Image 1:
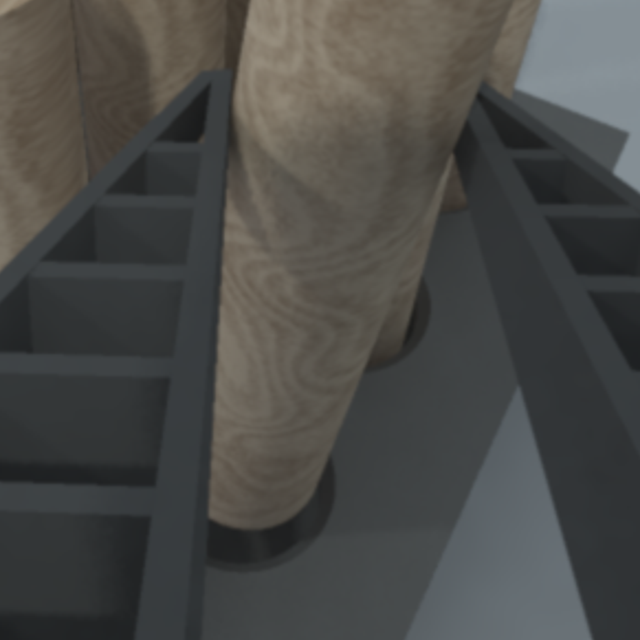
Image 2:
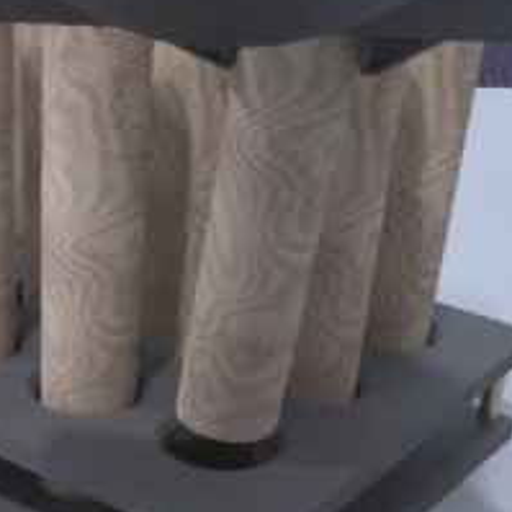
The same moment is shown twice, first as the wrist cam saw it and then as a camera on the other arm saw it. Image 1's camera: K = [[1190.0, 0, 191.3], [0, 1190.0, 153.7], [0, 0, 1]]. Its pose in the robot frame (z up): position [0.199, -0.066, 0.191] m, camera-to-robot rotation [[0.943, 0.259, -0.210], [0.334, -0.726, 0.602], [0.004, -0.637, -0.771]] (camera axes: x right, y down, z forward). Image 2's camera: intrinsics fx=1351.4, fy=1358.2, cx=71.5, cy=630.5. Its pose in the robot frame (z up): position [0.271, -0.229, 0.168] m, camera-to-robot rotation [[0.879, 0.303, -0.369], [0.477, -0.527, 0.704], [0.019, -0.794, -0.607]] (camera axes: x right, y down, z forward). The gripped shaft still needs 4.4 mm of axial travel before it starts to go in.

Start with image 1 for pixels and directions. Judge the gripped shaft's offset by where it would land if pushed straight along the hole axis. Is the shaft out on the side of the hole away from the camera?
Yes
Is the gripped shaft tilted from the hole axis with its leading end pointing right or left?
Left
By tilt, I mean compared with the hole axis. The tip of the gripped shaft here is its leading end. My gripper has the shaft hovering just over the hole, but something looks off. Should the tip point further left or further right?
Further right.
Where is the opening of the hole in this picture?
[240, 477]
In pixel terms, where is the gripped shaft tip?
[246, 456]
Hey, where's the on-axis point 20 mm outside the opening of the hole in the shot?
[245, 412]
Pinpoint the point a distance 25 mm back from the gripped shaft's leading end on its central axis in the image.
[271, 369]
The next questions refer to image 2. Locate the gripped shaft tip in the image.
[226, 415]
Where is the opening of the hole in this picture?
[220, 437]
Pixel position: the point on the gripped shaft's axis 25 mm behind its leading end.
[248, 303]
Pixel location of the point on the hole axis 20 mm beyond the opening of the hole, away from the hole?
[229, 348]
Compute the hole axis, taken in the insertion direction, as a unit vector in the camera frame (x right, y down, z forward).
[-0.02, 0.79, 0.61]
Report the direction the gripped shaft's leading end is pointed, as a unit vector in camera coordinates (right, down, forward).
[-0.10, 0.78, 0.62]
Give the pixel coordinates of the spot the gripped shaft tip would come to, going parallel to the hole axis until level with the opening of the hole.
[224, 434]
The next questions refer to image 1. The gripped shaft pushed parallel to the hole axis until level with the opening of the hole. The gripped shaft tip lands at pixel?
[244, 470]
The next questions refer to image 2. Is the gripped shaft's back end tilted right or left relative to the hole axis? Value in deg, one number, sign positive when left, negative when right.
-5
